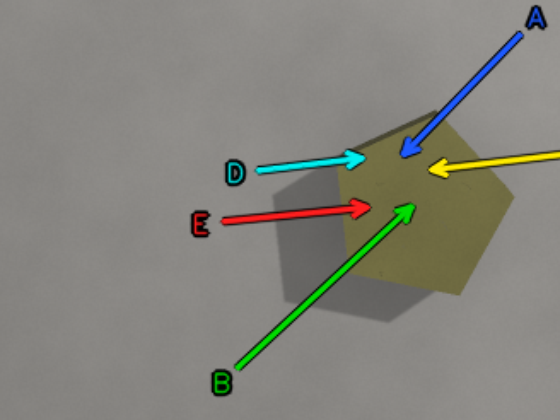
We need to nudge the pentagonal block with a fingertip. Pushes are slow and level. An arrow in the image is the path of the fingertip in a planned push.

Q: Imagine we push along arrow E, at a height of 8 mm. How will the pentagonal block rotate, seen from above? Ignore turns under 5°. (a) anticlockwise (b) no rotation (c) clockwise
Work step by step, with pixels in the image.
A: The push goes from [224, 221] to [366, 207].
In the image, it goes mostly right.
The center of mass is at [419, 202].
The push's line passes through the center of mass.
Pushing right, through the center of mass, slides it with almost no turn.
Answer: b
